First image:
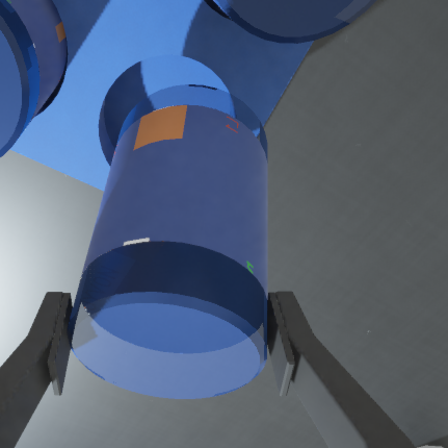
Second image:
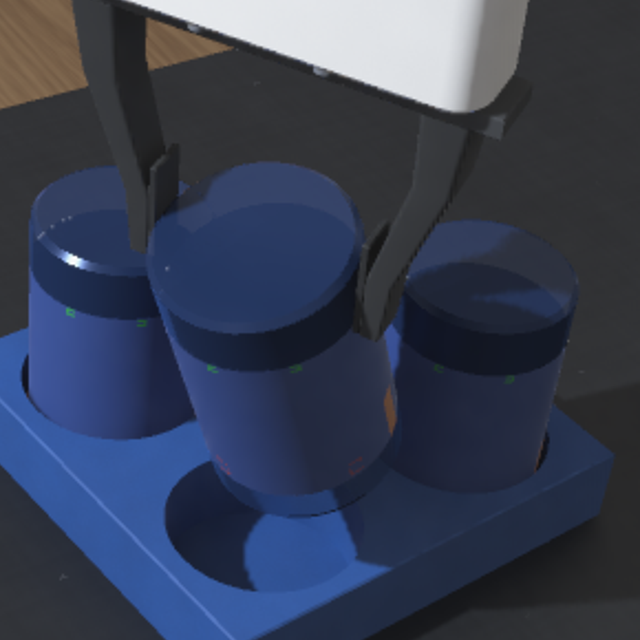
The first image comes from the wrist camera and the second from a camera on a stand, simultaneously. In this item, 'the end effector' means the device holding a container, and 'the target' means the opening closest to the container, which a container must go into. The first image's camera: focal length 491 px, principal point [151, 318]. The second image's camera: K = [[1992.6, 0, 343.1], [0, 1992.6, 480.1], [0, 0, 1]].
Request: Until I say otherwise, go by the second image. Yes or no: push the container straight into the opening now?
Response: No. Tilt the container's tail end 13 degrees to the right and 15 degrees further from the camera, pivoting on its leading end. Move the container 9.9 mm to the left. Then push it straight in.
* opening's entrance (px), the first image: [167, 132]
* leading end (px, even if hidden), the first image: [192, 151]
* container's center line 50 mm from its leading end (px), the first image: [179, 244]
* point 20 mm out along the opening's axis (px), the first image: [168, 146]
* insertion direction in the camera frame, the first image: [0.01, -0.60, 0.80]
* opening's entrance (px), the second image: [264, 520]
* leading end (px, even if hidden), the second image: [307, 439]
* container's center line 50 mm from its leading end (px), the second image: [280, 342]
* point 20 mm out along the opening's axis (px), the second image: [270, 474]
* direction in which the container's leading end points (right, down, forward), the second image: [0.14, 0.54, 0.83]
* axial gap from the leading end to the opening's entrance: 36.9 mm
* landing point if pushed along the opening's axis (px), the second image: [295, 525]
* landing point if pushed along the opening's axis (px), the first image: [187, 125]

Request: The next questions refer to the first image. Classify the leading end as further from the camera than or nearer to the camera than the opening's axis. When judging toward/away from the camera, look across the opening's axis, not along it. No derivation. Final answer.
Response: nearer
